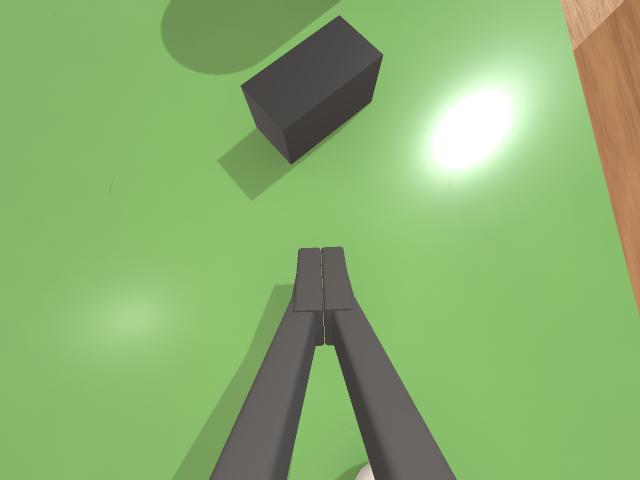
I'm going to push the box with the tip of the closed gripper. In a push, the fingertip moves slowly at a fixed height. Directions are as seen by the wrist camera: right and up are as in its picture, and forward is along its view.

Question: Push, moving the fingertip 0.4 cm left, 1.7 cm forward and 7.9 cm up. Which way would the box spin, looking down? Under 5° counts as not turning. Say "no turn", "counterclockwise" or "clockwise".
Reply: clockwise

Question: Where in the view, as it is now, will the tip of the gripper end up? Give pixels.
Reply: (314, 109)
